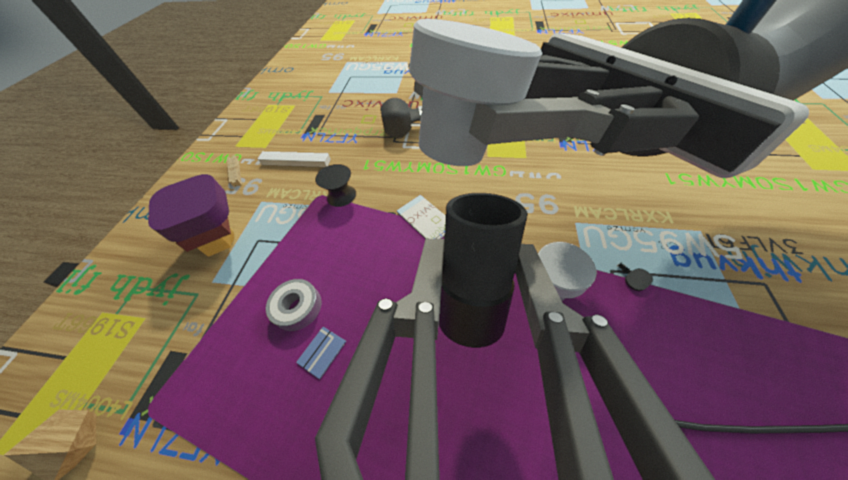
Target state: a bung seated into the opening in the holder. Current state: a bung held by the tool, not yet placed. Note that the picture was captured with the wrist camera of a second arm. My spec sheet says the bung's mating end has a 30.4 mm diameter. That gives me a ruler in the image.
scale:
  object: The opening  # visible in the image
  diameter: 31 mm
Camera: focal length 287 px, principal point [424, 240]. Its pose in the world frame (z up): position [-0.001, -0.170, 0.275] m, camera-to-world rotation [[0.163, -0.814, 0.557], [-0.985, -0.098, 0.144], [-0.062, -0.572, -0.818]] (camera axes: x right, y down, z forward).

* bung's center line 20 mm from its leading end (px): [462, 99]
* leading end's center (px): [450, 149]
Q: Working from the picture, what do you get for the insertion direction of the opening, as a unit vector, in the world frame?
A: [-0.38, 0.00, -0.92]
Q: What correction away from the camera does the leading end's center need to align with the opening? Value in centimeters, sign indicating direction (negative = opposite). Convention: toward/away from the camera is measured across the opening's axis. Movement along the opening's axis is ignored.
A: -0.24
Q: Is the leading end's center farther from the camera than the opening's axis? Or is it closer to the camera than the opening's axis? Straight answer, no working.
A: farther
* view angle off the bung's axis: 65°
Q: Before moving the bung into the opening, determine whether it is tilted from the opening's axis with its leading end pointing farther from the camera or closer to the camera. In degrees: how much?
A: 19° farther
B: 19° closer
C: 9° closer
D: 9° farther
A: D
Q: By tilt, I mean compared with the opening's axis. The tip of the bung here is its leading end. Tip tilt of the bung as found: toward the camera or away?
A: As found, the tip is tilted 9° away from the camera.
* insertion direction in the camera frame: [0.00, 0.84, 0.54]
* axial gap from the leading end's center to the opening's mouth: 2.49 cm
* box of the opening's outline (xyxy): [452, 194, 521, 225]
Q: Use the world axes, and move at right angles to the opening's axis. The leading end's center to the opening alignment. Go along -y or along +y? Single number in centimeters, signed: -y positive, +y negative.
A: 1.76
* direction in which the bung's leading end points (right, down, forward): [-0.16, 0.71, 0.68]
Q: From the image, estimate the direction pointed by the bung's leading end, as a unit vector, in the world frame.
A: [-0.23, 0.18, -0.96]
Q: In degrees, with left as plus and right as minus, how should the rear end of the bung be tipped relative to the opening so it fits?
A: +11°
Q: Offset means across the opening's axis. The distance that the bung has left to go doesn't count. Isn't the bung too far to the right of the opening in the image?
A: No
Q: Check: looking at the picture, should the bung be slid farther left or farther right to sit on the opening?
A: Farther right
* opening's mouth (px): [486, 208]
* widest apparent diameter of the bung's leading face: 66 px
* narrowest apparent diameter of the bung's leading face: 29 px
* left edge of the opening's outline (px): [451, 205]
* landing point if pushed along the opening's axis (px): [448, 203]
